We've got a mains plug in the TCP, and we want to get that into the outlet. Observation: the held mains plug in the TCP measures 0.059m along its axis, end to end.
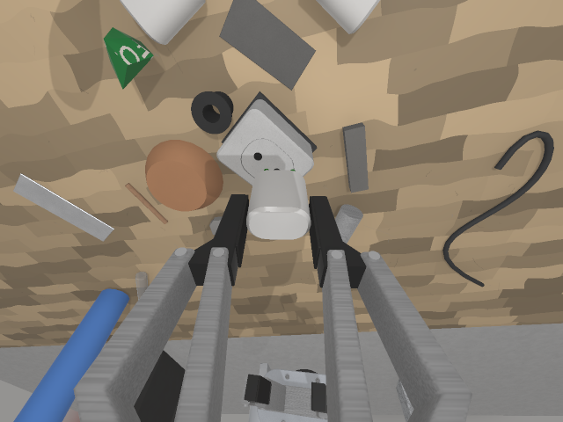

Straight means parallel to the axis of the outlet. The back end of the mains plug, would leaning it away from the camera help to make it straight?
No

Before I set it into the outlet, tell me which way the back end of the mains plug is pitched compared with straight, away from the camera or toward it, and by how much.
Away from the camera by 2°

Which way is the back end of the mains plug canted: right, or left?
It's canted right.

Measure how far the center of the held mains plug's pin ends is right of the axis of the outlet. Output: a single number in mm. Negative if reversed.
9.7

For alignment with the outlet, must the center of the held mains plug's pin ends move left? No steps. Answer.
yes

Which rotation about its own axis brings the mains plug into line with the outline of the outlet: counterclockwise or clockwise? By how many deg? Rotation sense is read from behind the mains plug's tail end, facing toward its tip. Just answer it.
41° clockwise

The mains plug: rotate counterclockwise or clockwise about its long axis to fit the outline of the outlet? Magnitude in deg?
41° clockwise

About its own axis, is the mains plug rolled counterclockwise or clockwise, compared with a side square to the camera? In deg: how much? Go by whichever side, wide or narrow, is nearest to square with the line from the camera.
0°
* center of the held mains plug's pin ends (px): (279, 171)
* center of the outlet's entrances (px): (267, 164)
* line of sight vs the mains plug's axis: 29°
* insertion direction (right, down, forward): [0.04, -0.60, 0.80]
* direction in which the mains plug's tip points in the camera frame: [0.00, -0.63, 0.78]
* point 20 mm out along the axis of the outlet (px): (264, 177)
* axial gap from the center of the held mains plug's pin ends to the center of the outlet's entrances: 10.5 mm
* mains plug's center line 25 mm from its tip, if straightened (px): (277, 188)
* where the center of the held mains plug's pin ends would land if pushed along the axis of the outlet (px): (280, 164)
